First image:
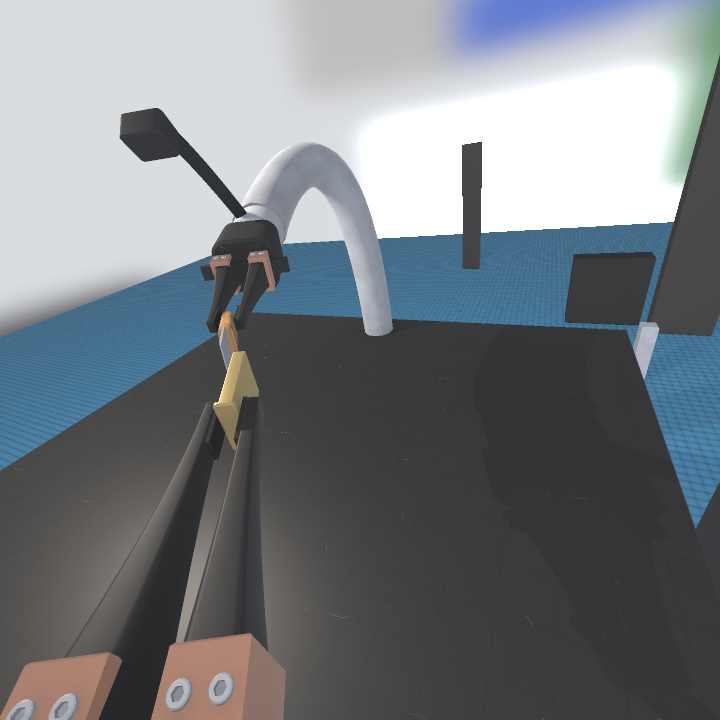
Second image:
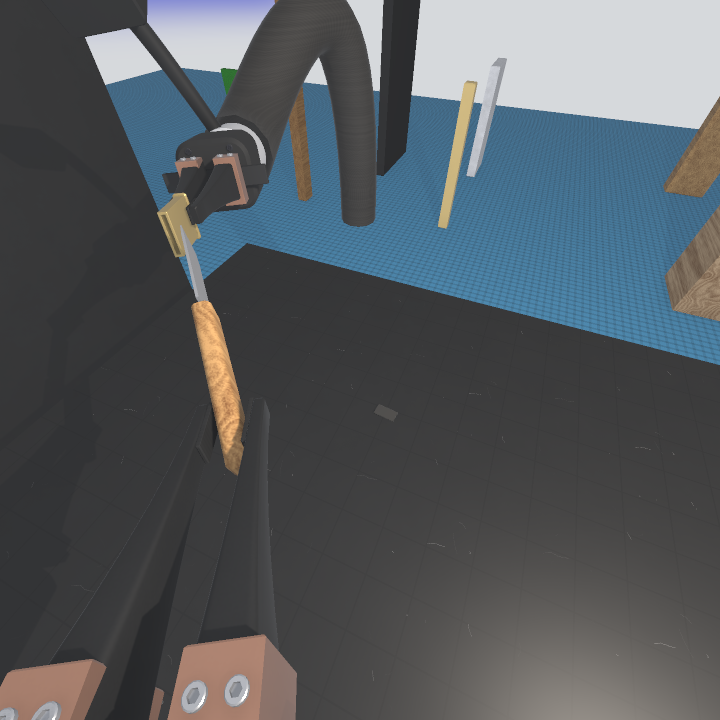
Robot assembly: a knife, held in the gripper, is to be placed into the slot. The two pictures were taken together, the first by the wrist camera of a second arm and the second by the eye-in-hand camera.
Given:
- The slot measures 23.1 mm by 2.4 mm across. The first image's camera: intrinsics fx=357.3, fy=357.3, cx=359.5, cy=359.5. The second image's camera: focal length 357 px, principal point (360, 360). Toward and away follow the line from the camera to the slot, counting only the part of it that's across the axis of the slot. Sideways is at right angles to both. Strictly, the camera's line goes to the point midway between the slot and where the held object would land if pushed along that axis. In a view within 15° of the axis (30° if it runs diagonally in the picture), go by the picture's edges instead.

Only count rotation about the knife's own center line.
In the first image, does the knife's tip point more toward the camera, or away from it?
Toward
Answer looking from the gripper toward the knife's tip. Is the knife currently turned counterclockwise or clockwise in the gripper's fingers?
Clockwise
